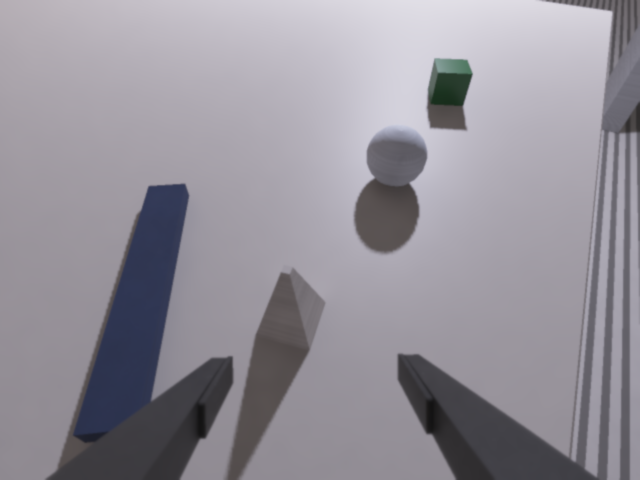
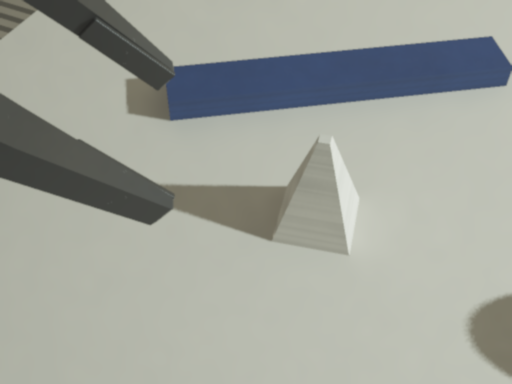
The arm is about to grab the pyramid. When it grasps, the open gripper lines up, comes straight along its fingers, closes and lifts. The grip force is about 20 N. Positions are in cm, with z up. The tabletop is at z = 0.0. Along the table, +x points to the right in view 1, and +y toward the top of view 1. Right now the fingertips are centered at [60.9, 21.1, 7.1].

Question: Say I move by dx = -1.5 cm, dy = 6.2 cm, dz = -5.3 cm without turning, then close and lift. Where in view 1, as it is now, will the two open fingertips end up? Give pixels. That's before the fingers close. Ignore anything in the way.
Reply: [238, 307] and [345, 305]

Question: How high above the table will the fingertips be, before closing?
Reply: 1.8 cm

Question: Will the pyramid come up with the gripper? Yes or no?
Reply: Yes
